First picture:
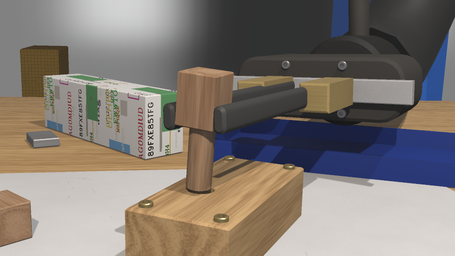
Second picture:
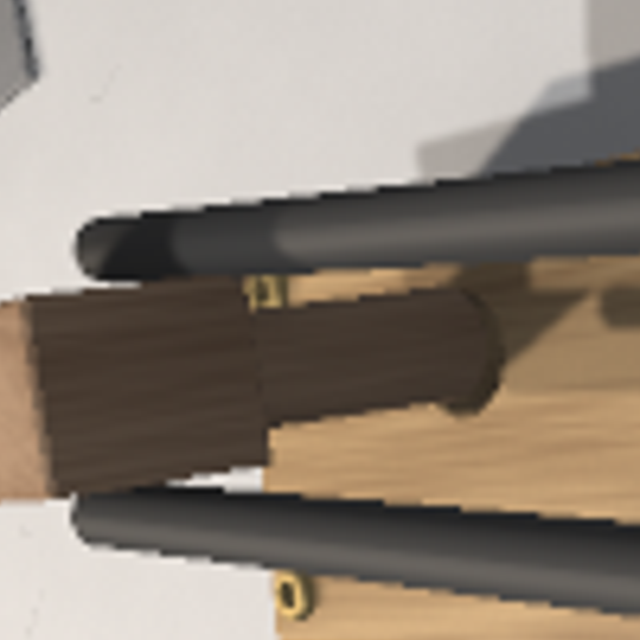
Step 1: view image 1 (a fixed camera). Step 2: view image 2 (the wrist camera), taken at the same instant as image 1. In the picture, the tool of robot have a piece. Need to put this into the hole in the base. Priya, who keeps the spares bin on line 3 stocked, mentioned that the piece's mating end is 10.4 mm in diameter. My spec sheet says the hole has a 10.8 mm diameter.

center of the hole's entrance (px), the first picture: (201, 189)
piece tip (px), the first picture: (198, 188)
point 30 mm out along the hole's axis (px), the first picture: (202, 116)
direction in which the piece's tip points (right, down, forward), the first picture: [-0.08, 0.97, 0.25]
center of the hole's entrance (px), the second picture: (460, 354)
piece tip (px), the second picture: (453, 342)
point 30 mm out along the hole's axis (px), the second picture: (181, 368)
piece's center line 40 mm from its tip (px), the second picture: (69, 394)
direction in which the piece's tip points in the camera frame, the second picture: [0.89, -0.11, 0.44]
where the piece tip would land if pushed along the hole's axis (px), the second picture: (457, 342)
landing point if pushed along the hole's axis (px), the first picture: (198, 189)
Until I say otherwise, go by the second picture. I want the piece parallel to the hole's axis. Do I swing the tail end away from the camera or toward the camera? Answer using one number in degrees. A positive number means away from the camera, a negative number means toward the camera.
-1
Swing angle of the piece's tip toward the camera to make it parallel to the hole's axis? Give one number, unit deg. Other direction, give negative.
-1
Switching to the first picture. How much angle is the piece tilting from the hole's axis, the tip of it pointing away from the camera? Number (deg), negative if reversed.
3
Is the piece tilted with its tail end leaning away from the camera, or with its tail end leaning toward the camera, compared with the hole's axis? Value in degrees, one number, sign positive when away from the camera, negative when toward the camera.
-3
